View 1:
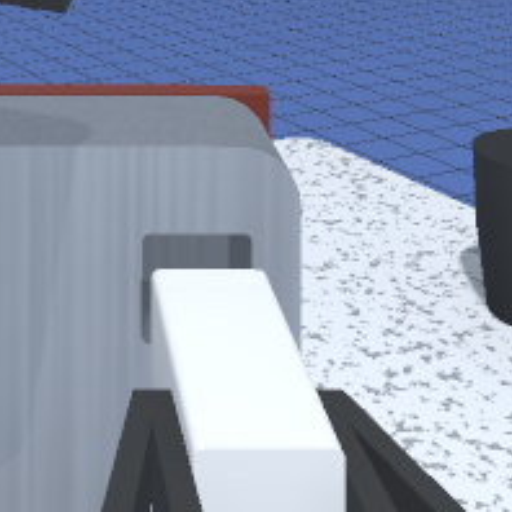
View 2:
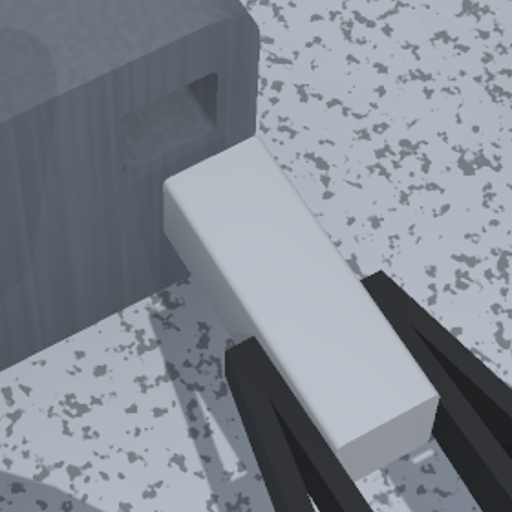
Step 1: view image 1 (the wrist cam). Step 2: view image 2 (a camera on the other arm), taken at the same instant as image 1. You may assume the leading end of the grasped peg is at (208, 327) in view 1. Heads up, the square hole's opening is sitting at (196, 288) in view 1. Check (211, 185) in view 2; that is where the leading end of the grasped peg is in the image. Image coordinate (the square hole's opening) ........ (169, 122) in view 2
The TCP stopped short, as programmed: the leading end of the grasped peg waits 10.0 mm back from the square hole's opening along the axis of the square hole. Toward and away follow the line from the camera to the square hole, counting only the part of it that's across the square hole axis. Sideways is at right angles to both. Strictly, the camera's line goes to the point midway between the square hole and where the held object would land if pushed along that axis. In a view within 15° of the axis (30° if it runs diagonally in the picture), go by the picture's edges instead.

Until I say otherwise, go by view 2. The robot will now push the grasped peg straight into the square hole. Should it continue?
Yes. It's lined up and straight, so slide it straight in.
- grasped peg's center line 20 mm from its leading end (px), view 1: (236, 419)
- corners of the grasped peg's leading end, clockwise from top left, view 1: (151, 269), (266, 269), (265, 384), (150, 384)
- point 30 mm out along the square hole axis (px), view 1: (236, 418)
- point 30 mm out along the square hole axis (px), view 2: (300, 318)
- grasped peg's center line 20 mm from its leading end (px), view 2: (300, 318)
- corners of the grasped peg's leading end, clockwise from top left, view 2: (162, 180), (259, 133), (256, 189), (164, 235)
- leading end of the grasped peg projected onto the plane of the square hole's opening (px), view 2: (169, 123)
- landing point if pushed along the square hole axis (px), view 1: (197, 289)
